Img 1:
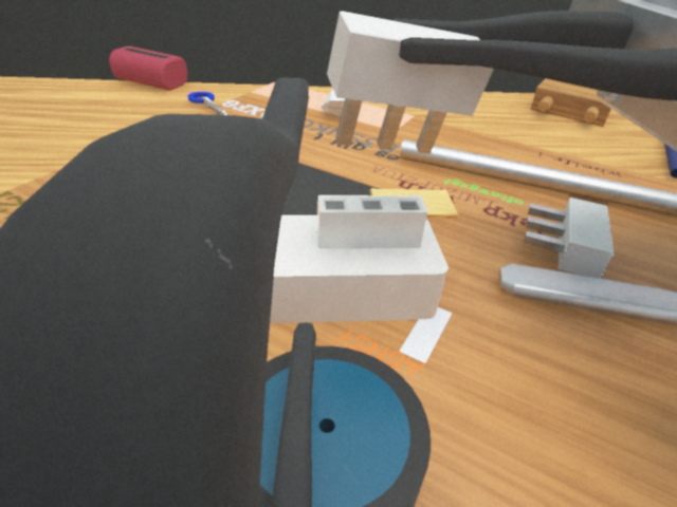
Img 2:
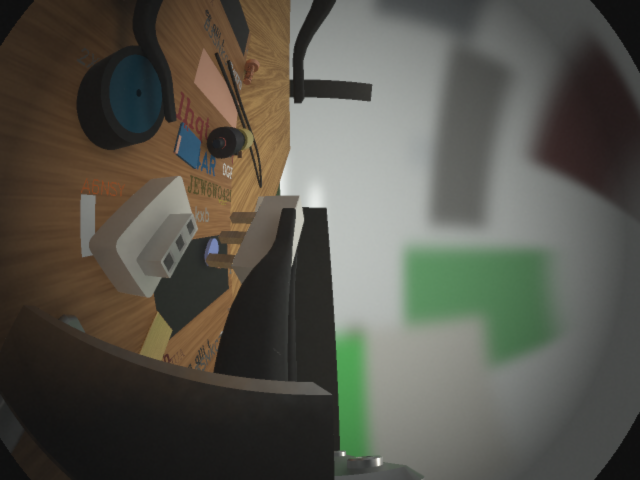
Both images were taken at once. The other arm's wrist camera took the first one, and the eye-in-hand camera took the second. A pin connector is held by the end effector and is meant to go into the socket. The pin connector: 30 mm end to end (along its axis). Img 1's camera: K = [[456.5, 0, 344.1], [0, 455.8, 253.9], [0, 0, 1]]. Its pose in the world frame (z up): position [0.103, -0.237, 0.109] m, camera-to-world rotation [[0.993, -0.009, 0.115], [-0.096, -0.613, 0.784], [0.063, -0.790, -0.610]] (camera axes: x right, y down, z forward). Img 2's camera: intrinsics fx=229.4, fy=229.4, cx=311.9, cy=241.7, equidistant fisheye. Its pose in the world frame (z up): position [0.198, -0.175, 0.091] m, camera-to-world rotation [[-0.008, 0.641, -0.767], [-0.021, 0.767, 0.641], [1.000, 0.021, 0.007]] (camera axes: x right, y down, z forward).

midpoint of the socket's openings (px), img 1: (372, 203)
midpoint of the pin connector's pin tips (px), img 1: (384, 146)
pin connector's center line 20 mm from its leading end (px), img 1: (406, 76)
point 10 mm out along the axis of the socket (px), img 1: (375, 175)
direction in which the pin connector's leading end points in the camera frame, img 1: [-0.22, 0.71, 0.66]
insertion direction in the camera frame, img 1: [-0.06, 0.79, 0.61]
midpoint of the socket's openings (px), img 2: (181, 243)
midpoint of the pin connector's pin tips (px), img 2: (221, 237)
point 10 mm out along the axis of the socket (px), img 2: (200, 243)
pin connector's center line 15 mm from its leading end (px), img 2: (254, 238)
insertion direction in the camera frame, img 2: [-1.00, -0.02, -0.01]
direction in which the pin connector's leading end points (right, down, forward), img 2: [-0.98, -0.04, 0.18]
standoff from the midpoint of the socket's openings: 21.4 mm
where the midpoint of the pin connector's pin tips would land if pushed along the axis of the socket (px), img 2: (178, 236)
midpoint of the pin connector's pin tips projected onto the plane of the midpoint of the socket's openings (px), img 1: (375, 210)

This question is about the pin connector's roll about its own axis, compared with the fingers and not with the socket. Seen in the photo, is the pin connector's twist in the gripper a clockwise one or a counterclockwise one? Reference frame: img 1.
It's a counterclockwise twist.

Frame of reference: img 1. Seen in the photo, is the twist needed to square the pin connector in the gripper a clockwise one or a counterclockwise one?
It's a clockwise twist.

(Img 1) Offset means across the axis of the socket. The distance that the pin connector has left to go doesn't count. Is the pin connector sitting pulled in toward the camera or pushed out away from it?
Pulled in toward the camera, 3.9 mm.

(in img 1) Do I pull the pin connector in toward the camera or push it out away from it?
Push it out away from the camera, 3.9 mm.

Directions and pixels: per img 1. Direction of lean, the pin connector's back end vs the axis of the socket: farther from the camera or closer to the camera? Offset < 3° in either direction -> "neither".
closer

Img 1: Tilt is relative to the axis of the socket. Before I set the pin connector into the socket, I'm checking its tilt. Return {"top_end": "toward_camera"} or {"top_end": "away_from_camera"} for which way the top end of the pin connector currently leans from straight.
{"top_end": "toward_camera"}

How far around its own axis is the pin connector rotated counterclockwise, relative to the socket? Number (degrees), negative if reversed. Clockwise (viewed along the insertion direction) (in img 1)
6

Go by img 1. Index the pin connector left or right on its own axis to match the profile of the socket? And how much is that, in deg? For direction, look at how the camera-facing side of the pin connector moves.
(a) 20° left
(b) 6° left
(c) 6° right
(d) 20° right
b
